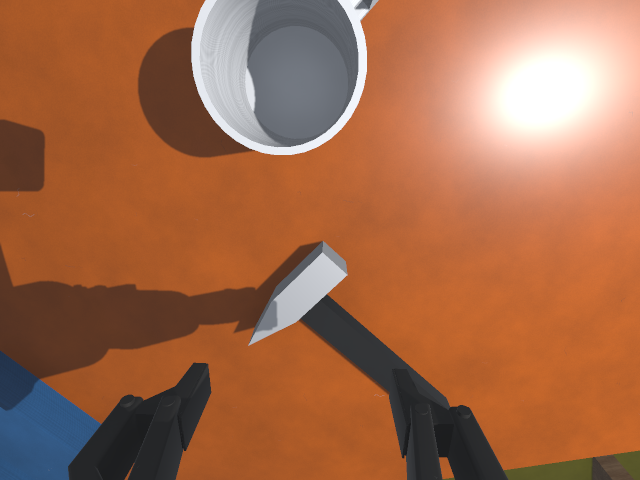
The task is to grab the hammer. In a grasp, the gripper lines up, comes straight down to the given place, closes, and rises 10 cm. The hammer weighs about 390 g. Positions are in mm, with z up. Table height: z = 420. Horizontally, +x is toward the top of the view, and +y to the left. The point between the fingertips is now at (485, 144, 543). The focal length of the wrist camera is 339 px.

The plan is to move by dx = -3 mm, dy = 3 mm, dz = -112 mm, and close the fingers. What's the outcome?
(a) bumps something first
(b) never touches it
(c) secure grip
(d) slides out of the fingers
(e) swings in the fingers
c

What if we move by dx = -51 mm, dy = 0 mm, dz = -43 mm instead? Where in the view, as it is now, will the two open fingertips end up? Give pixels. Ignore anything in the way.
(242, 396) and (372, 400)

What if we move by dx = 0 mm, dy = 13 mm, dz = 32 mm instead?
(143, 442) and (369, 450)

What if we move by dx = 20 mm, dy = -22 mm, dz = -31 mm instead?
(268, 303) and (426, 307)

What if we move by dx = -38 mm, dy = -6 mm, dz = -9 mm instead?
(235, 426) and (394, 432)

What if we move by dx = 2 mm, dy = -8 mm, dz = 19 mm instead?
(213, 408) and (419, 415)

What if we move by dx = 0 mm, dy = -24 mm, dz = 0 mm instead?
(264, 378) and (446, 384)

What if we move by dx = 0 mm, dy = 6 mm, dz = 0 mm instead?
(195, 377) and (375, 383)

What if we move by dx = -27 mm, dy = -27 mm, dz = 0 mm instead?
(273, 425) and (444, 431)
